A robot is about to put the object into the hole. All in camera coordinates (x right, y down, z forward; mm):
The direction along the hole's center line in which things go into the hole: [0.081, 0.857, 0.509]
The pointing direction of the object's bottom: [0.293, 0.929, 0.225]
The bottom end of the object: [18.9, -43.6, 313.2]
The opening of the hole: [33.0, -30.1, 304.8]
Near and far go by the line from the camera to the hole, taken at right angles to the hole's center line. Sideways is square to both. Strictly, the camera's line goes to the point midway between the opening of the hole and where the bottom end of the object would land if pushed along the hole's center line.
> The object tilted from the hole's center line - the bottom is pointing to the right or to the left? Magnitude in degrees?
13° right

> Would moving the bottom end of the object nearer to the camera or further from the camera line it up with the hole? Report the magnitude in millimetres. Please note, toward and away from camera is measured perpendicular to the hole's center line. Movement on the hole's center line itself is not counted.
13.3 mm nearer

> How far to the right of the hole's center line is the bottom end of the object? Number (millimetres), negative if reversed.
-14.2

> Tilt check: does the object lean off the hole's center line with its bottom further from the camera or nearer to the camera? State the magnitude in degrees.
16° nearer
